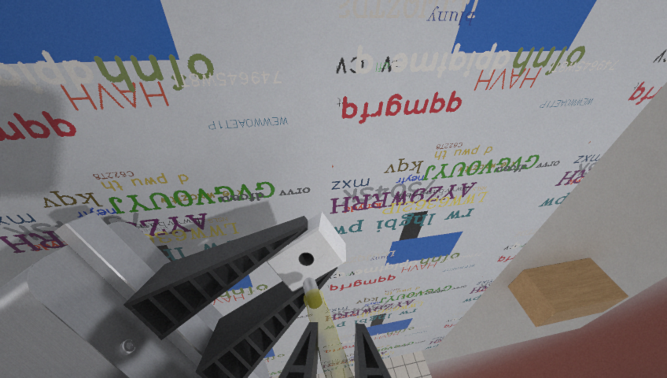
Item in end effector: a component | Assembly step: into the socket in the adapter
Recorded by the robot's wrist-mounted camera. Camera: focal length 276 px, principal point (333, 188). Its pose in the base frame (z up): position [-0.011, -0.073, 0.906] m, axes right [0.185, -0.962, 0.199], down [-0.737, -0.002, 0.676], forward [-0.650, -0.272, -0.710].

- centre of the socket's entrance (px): (306, 259)
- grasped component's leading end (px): (308, 281)
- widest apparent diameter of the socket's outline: 14 px
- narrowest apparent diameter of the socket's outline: 13 px
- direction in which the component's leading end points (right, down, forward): [-0.27, -0.28, 0.92]
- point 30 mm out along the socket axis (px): (294, 312)
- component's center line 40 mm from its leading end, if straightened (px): (291, 376)
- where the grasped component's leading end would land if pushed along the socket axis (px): (310, 273)
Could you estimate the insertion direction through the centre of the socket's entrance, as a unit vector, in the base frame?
[-0.39, -0.28, -0.88]
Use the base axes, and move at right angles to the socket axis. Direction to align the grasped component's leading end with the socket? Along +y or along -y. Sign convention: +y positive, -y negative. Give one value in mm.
1.9
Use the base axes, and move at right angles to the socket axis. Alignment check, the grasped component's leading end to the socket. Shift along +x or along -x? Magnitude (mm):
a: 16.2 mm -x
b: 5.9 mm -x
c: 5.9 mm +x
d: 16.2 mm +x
c
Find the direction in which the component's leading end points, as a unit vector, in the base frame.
[-0.44, 0.01, -0.90]
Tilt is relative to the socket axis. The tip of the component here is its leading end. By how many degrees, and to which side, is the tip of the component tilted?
17° to the left
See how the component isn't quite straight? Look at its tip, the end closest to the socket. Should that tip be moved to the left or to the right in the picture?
Right
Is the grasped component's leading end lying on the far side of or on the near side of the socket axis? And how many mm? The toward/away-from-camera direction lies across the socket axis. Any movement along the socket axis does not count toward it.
far side, 6.4 mm
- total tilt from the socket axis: 17°
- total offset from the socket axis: 7.0 mm
